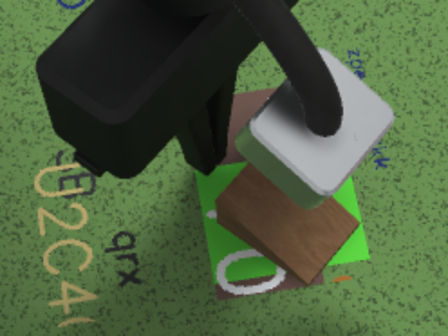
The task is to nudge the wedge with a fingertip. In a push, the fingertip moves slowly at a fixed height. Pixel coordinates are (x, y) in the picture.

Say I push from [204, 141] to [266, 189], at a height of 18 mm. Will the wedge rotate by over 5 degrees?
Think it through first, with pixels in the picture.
In the picture, it goes mostly right.
The center of mass is at [276, 208]. Projected to the push's height, it's at [276, 197].
The push's line passes through the center of mass.
Pushing right, through the center of mass, slides it with almost no turn.
Answer: No
